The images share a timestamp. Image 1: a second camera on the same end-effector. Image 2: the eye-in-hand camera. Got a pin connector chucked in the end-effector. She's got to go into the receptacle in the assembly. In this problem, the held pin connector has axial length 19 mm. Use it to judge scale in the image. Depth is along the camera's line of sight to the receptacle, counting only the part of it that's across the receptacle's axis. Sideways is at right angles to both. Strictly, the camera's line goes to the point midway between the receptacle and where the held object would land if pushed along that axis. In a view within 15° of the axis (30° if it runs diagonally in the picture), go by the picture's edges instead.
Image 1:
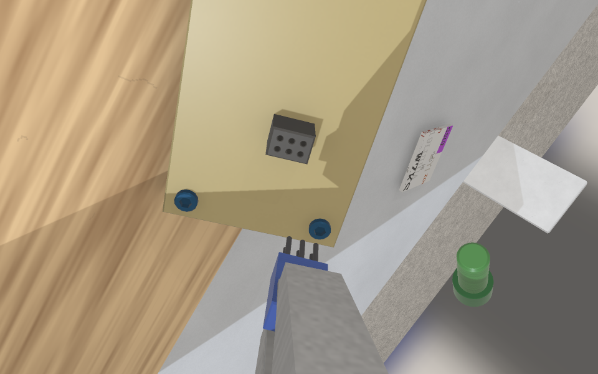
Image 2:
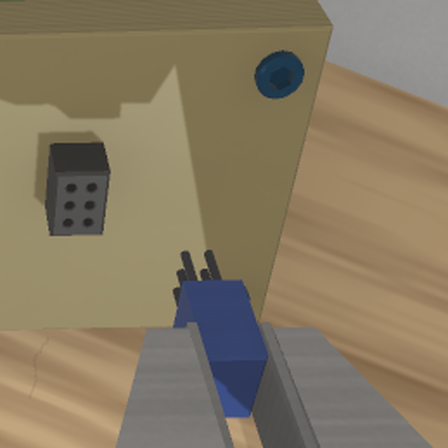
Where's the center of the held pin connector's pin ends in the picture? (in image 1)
x=300, y=247

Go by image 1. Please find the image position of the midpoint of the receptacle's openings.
x=290, y=146

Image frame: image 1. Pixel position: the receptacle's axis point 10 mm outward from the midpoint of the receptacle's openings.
x=289, y=168

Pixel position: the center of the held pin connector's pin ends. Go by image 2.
x=192, y=272

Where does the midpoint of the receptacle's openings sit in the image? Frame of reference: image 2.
x=79, y=205

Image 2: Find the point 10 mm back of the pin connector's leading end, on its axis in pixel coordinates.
x=211, y=332

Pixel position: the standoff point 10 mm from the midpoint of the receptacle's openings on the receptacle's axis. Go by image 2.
x=89, y=251

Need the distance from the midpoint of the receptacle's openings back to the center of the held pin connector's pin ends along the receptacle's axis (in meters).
0.0213

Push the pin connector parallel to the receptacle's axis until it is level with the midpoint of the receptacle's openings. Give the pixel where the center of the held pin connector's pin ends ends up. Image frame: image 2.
x=161, y=171

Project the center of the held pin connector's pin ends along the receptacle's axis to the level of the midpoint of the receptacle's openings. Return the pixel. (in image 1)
x=300, y=188

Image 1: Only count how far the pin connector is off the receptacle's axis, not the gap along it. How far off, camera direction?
10.4 mm too far from the camera.

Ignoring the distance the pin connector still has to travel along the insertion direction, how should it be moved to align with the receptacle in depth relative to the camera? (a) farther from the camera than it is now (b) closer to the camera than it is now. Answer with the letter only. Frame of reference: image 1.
b
